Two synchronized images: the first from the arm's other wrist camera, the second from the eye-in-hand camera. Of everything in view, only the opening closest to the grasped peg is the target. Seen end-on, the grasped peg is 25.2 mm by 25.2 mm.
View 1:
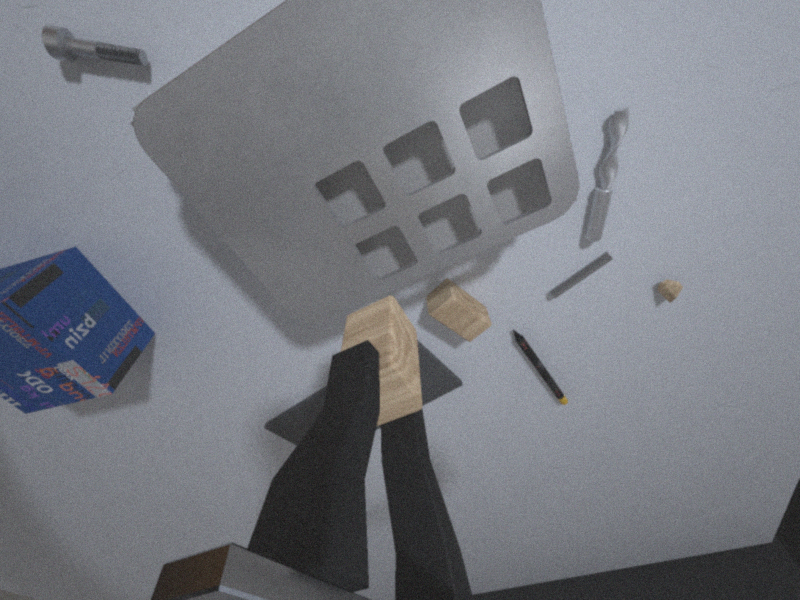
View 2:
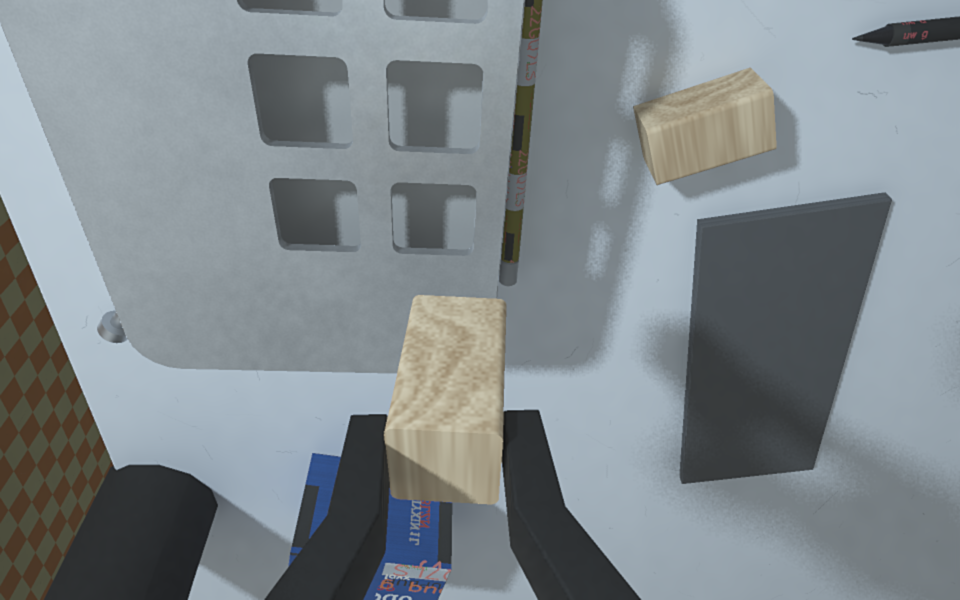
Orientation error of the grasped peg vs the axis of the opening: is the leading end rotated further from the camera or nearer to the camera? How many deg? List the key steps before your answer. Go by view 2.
Leading end at x=459, y=332
30 mm back along its center line: x=450, y=414
If it were straight, that would be at x=459, y=416
The difference has a component of 1.0 px nearer to the camera
At about 2.74 px/mm, that's 1.0 / 2.74 = 0.4 mm
Its back end leans asin(0.4 / 30) = 1° that way, so its leading end points further from the camera
Answer: further, 1°
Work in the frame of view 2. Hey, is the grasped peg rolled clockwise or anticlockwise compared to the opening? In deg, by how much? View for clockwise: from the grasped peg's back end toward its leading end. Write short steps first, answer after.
Across its leading end, its midline runs from x=414, y=330 to x=504, y=334
Matched to the opening, that would run from x=414, y=329 to x=504, y=335
So it's rolled about 2° anticlockwise
Answer: anticlockwise, 2°
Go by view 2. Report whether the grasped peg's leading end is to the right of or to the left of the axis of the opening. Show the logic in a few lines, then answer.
Leading end at x=459, y=332, opening at x=433, y=220
Gap along the axis ≈ 45.6 mm
Pushed straight in, it lands at x=459, y=240
Its miss has a component of 26.9 px to the right
Scale that way ≈ 3.04 px/mm
Offset = 26.9 / 3.04 = 8.8 mm
Answer: right
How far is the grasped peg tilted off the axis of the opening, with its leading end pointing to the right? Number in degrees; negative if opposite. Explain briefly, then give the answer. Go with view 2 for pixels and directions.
Leading end at x=459, y=332
30 mm back along its center line: x=450, y=414
If it were straight, that would be at x=459, y=416
The difference has a component of 9.2 px to the left
At about 4.15 px/mm, that's 9.2 / 4.15 = 2.2 mm
Its back end leans asin(2.2 / 30) = 4° that way, so its leading end points to the right
Answer: +4
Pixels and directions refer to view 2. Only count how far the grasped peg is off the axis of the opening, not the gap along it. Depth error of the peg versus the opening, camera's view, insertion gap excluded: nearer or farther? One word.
farther
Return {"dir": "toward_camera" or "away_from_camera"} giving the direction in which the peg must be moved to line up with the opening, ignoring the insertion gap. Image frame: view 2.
{"dir": "toward_camera"}
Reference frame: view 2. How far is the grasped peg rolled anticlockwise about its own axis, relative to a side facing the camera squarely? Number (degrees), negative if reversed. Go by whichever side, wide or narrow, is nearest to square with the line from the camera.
+5
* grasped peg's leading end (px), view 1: x=382, y=324
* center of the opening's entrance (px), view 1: x=386, y=254
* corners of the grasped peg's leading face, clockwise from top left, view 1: x=344, y=316, x=392, y=294, x=418, y=333, x=372, y=352
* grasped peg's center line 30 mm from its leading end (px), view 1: x=380, y=369
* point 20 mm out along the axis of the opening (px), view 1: x=386, y=274
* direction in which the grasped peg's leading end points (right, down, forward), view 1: [-0.01, -0.55, 0.84]
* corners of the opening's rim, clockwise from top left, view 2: x=390, y=182, x=477, y=185, x=473, y=256, x=392, y=253
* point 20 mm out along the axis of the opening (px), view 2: x=431, y=256
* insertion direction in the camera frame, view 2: [-0.02, -0.63, 0.77]
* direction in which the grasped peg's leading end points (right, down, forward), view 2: [0.05, -0.62, 0.78]
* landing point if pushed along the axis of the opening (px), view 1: x=382, y=271
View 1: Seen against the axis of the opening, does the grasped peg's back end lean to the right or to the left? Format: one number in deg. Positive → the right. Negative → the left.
-1
